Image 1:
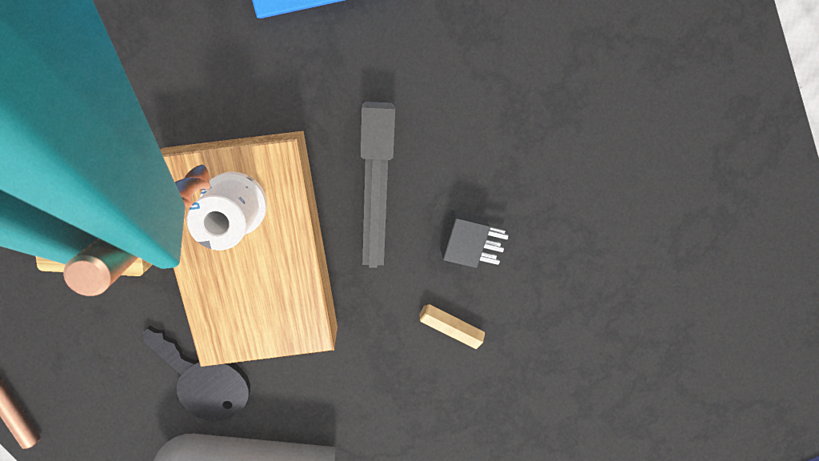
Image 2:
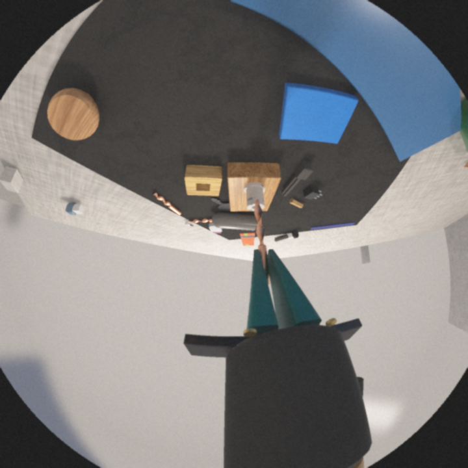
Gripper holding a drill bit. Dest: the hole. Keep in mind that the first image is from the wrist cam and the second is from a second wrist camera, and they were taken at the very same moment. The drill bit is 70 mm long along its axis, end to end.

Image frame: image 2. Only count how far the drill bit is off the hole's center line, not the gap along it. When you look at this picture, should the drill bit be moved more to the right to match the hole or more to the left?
left
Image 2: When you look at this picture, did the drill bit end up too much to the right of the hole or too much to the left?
right
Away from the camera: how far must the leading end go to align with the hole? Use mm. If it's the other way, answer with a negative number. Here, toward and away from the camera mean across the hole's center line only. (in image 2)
14.0
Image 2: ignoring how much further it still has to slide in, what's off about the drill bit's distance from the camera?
it's too close
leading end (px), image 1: [203, 176]
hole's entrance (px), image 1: [216, 223]
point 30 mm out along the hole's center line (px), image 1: [179, 263]
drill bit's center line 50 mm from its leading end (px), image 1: [134, 235]
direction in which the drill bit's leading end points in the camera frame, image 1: [-0.09, -0.31, 0.94]
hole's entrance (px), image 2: [255, 207]
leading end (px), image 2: [257, 201]
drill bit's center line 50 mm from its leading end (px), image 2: [263, 259]
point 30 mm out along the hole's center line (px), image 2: [257, 238]
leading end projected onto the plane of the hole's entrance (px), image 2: [257, 200]
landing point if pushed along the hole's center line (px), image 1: [203, 176]
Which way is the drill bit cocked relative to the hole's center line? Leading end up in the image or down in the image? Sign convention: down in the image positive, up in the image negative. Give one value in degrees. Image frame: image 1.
0
